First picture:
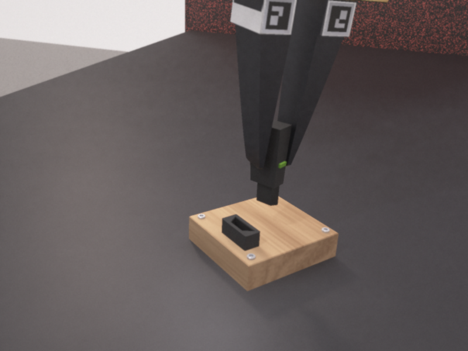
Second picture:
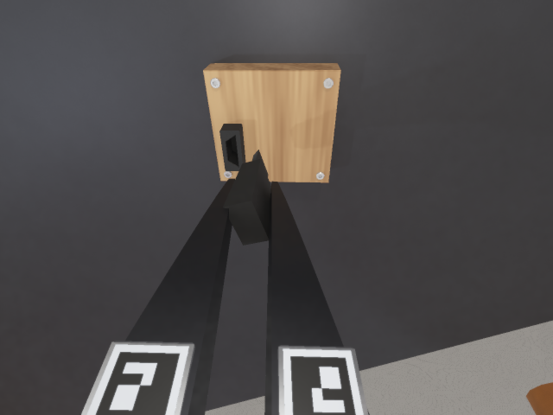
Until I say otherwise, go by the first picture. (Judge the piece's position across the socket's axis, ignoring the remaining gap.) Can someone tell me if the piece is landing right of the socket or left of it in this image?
It's landing right of it.

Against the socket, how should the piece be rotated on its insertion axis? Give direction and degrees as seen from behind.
Clockwise 16°

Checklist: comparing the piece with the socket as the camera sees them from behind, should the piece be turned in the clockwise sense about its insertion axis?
Yes

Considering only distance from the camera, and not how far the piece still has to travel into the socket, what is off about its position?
It is too far from the camera

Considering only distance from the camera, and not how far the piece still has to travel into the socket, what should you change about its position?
Move it closer to the camera

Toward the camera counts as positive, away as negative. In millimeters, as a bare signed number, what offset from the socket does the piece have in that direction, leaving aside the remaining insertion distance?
-10
